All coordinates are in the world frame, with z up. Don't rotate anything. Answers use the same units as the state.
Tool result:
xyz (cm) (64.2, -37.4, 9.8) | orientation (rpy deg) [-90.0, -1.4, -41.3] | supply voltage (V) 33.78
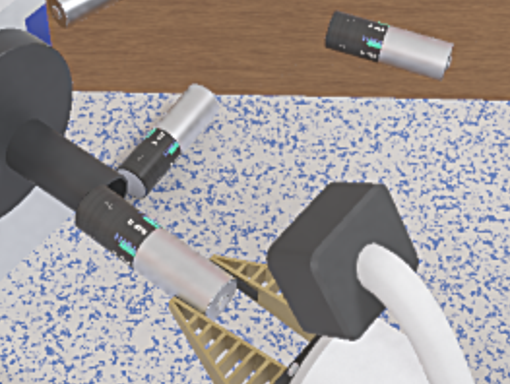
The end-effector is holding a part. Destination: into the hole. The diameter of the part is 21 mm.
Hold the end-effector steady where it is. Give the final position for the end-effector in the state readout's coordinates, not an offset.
(64.2, -37.4, 9.8)
